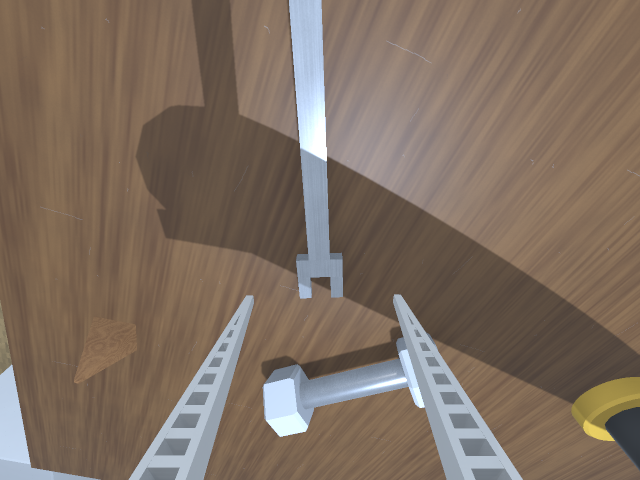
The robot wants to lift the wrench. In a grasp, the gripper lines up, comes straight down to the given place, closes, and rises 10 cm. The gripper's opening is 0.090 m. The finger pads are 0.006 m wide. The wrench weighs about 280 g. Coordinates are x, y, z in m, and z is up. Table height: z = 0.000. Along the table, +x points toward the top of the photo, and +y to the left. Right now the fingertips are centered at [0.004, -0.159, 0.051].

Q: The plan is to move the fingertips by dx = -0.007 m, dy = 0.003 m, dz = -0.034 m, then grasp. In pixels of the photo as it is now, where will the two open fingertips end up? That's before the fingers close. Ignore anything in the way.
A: [259, 275] and [377, 275]

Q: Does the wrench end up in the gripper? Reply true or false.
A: false

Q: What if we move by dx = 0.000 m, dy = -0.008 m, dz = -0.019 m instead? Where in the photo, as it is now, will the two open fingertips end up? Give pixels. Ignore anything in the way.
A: [270, 281] and [398, 280]

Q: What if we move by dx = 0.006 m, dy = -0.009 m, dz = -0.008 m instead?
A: [269, 283] and [406, 282]
